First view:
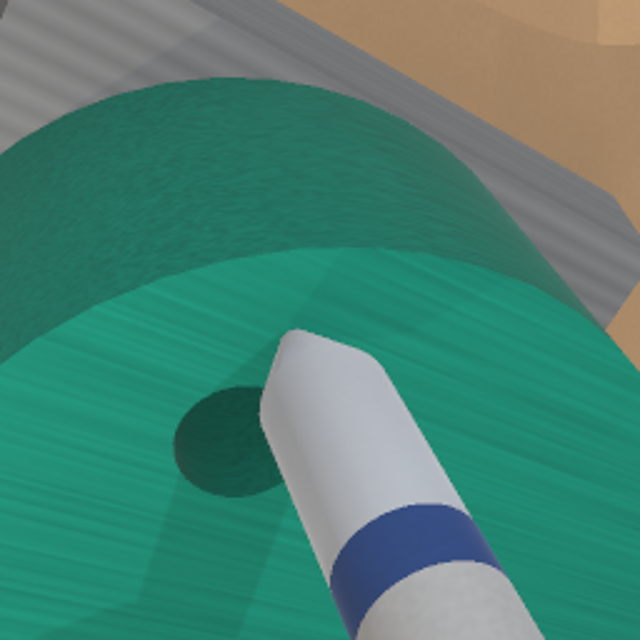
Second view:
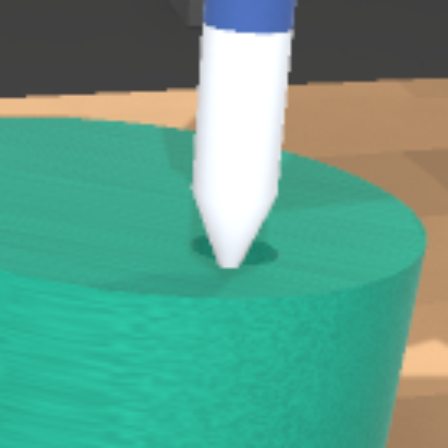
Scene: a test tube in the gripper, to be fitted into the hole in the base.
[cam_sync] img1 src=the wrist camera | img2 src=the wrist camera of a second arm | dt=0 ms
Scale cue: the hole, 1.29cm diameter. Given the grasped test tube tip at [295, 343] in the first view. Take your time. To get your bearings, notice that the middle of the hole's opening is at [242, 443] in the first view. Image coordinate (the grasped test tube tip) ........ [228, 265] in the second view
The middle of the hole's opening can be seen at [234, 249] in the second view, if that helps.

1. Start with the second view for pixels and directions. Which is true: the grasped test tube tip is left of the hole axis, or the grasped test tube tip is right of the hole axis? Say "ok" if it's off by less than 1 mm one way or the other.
ok
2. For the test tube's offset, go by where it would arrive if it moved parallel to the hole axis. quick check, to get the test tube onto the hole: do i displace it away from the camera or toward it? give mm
away from the camera, 12.5 mm
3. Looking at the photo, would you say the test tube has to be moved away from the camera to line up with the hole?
Yes
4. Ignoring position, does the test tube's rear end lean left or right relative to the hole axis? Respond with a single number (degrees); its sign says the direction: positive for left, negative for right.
3
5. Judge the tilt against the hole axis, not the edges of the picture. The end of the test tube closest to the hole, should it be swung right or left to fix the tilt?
It should be swung left.
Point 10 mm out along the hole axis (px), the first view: [261, 505]
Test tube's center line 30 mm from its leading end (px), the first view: [401, 553]
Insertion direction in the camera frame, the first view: [-0.34, -0.60, 0.72]
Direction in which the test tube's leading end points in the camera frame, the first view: [-0.38, -0.61, 0.69]
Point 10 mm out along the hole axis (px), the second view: [243, 181]
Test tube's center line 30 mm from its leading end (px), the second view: [246, 37]
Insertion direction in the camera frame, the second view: [-0.12, 0.87, 0.48]
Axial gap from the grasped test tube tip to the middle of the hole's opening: 1.6 mm
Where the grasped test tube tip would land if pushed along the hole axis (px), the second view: [227, 276]
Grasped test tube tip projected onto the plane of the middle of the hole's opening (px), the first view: [291, 334]
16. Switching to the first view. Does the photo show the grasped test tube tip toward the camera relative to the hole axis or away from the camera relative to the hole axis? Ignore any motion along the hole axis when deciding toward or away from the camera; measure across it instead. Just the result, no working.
Toward
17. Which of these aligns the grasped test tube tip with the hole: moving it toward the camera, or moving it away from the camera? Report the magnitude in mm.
Away, 9.8 mm
